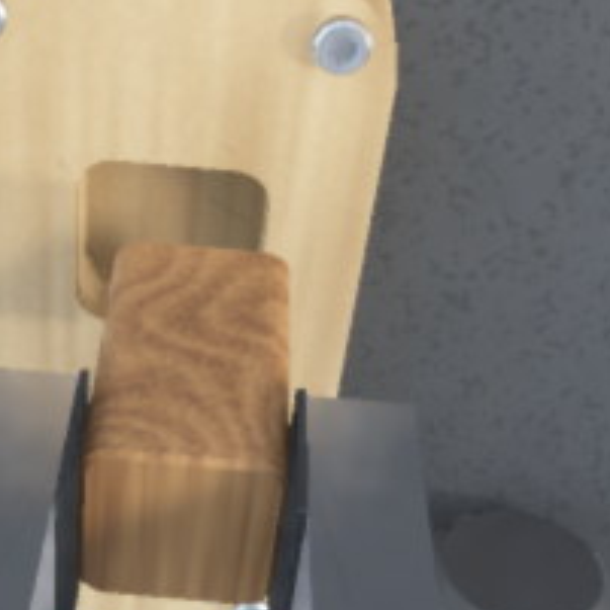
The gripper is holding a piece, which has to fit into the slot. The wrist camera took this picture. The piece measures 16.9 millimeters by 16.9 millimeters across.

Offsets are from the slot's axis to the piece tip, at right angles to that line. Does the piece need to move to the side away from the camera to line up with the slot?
No
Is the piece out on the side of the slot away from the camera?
Yes
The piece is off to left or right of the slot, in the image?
Right
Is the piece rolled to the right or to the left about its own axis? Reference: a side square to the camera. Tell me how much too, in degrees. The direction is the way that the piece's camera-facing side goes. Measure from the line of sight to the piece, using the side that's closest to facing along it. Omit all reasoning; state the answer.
0.1° right
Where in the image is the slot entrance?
(169, 249)
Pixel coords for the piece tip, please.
(197, 316)
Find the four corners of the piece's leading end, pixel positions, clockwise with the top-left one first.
(121, 241), (287, 256), (268, 386), (116, 372)
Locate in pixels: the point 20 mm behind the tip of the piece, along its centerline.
(186, 450)
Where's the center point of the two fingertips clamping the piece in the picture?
(183, 479)
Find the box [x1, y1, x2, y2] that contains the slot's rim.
[75, 156, 274, 334]
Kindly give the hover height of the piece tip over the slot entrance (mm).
8.3
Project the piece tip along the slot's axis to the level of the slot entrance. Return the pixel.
(202, 269)
